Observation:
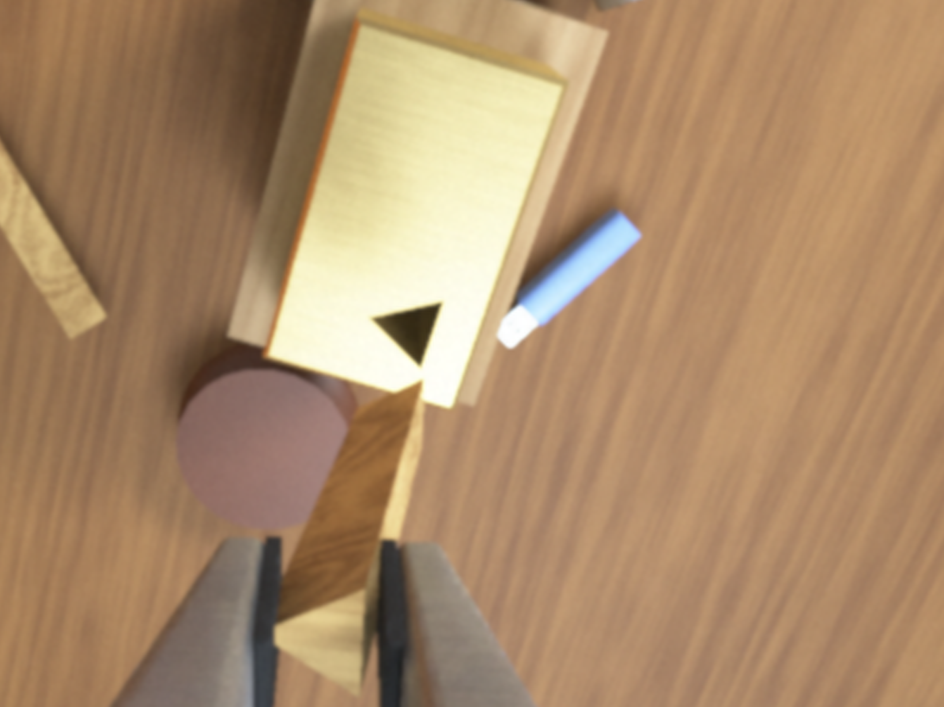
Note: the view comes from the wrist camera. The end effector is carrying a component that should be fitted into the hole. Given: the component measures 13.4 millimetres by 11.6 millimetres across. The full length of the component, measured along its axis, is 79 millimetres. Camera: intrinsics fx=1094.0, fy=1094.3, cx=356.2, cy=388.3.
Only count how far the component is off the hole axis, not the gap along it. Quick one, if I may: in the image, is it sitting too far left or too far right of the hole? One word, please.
left

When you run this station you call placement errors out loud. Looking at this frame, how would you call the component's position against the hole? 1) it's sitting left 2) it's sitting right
1

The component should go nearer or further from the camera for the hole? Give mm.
Nearer, 2.7 mm.

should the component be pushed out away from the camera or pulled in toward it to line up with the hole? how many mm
pulled in toward the camera, 2.7 mm

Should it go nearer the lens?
Yes

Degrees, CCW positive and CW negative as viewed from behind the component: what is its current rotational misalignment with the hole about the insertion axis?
14°

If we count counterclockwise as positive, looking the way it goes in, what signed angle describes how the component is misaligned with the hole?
14°

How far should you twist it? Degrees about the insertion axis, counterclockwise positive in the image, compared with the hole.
-14

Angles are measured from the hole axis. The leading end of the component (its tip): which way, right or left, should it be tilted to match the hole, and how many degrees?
Left, 6°

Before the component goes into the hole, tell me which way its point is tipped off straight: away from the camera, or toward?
Away
